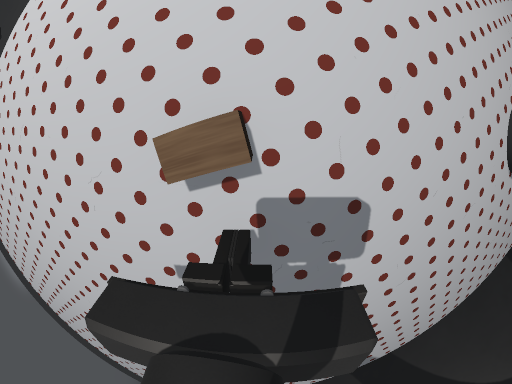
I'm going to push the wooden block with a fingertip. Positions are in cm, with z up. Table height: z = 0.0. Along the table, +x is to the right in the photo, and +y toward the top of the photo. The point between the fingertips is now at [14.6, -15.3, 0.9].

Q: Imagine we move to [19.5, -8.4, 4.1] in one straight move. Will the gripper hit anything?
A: No.

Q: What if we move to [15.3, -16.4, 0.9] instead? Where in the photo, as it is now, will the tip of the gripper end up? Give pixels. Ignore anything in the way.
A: [249, 256]

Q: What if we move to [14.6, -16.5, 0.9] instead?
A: [238, 257]
